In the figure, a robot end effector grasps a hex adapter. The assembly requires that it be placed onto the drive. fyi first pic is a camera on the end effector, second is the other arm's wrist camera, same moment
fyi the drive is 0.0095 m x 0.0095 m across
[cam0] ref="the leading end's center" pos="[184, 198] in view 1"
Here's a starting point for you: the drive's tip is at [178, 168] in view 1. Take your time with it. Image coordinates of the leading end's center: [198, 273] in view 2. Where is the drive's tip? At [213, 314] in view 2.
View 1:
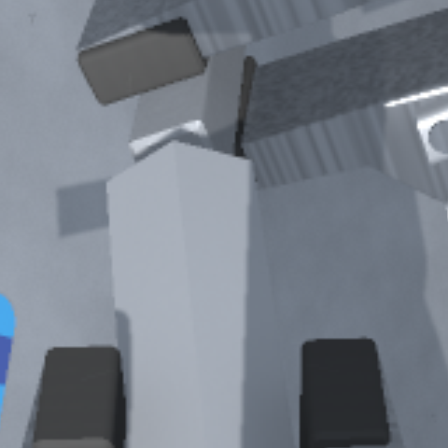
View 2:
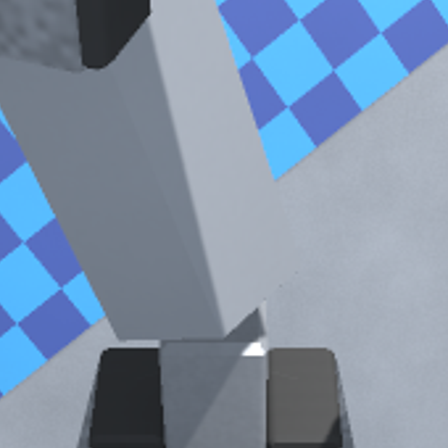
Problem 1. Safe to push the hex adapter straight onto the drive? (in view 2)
Not yet. Tilt the hex adapter's tail end 17 degrees right and 3 degrees farther from the camera, pivoting on its leading end. Turn it 16 degrees counterclockwise, as seen from its tail end. Move the hex adapter 1 mm right and 1 mm farther from the camera. Then guide it straight on.
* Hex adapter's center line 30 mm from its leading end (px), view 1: [207, 414]
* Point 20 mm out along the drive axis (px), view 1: [161, 269]
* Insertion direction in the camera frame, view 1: [0.07, -0.71, 0.70]
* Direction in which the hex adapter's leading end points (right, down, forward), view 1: [-0.10, -0.85, 0.51]
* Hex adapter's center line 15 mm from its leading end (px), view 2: [138, 127]
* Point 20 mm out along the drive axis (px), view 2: [209, 109]
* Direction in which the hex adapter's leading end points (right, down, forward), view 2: [0.28, 0.62, 0.73]
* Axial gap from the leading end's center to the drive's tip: 5 mm
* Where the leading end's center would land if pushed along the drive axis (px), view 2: [200, 319]
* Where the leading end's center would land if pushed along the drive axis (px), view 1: [188, 175]
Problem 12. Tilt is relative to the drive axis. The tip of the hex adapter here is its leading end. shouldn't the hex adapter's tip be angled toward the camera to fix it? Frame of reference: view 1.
no
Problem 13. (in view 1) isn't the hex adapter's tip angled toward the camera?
yes
